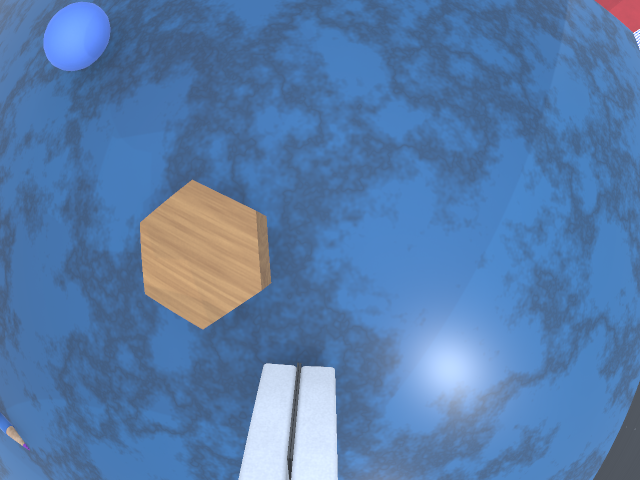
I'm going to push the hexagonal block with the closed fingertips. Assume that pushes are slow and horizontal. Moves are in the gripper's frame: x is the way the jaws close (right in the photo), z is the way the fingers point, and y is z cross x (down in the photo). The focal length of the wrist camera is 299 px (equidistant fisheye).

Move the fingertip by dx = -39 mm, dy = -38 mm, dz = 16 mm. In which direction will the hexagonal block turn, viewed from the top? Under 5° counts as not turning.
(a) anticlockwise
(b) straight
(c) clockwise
c
